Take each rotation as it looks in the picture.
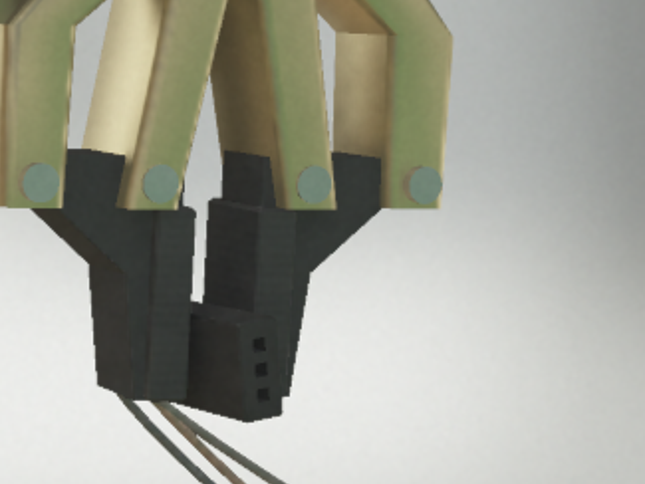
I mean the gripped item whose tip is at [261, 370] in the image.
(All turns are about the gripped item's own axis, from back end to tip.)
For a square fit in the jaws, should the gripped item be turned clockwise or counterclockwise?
clockwise

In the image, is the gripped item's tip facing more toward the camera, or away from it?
toward
